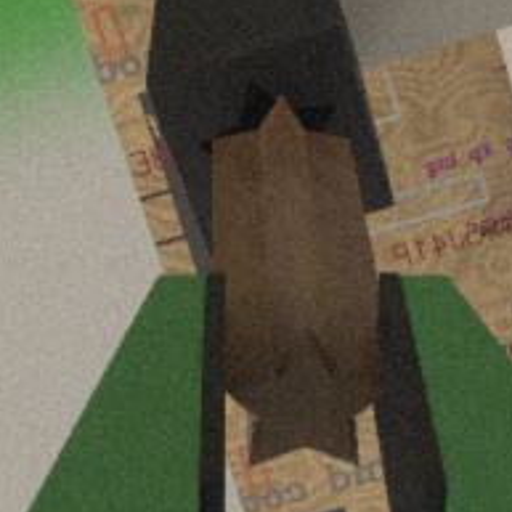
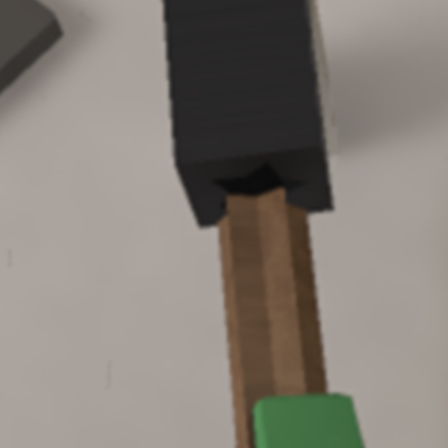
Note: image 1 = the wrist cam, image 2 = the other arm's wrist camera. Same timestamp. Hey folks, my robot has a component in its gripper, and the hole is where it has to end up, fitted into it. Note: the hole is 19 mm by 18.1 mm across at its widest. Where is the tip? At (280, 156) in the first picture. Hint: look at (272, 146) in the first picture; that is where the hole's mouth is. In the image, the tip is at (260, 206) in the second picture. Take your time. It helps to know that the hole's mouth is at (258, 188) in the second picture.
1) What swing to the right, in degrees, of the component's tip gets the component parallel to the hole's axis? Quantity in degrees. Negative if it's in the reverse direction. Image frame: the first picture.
0
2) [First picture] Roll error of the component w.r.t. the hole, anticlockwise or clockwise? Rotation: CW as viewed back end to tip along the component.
Clockwise
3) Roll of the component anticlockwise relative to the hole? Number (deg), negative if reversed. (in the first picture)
-18
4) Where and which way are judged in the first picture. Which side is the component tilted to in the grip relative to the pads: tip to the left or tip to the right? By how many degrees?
Left, 1°
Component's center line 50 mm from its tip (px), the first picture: (304, 397)
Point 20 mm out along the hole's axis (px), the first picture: (279, 222)
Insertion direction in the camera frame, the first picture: [-0.01, -0.39, 0.92]
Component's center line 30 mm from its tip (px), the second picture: (274, 354)
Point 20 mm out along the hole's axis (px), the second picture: (267, 285)
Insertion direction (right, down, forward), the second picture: [-0.15, -0.89, 0.42]
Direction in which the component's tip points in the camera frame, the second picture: [-0.15, -0.89, 0.42]
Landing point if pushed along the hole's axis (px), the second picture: (258, 191)
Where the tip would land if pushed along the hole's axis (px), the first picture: (279, 144)
